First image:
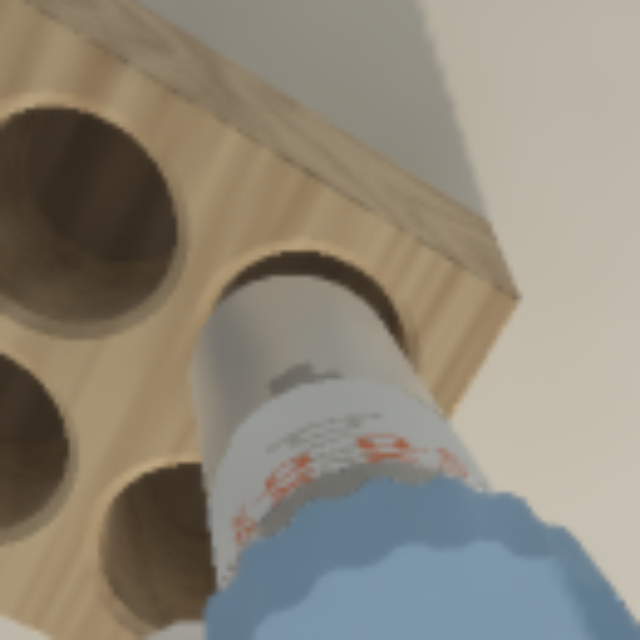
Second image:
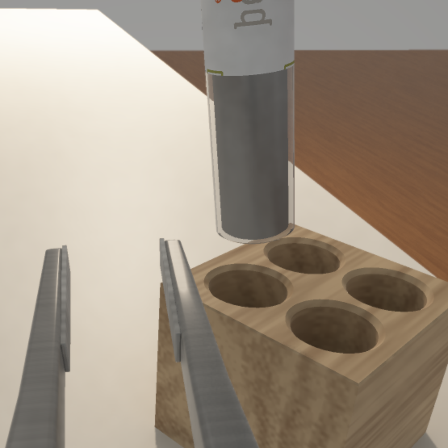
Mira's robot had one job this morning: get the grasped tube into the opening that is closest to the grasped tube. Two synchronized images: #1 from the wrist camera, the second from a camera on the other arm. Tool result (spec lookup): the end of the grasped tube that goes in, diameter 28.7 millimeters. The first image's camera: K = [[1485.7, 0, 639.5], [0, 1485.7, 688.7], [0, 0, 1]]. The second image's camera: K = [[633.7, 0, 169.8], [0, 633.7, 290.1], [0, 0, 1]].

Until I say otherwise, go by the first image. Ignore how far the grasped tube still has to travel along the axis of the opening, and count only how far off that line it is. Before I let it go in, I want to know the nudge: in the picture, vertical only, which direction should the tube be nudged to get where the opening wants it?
Down
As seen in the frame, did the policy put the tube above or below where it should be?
Above
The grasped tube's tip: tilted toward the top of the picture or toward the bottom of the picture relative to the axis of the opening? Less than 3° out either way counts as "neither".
neither
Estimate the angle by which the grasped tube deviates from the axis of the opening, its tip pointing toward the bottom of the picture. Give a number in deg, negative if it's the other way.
0
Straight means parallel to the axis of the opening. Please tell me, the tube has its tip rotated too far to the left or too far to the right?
Too far to the left.
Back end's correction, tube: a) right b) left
b
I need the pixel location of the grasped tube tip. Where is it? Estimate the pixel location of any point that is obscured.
[296, 377]
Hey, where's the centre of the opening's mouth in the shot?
[307, 354]
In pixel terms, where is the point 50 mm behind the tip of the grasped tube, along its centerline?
[339, 489]
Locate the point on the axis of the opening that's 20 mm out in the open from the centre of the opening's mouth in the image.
[301, 388]
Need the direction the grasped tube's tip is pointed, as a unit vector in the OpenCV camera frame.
[-0.29, -0.43, 0.85]
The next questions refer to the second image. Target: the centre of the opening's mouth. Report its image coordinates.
[248, 284]
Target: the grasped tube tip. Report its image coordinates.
[255, 229]
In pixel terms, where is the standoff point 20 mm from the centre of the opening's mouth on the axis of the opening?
[254, 237]
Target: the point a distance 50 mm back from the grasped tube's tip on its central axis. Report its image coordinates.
[250, 90]
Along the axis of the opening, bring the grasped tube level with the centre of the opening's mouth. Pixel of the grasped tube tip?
[248, 287]
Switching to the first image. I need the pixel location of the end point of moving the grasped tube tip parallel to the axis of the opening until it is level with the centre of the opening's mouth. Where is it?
[304, 336]
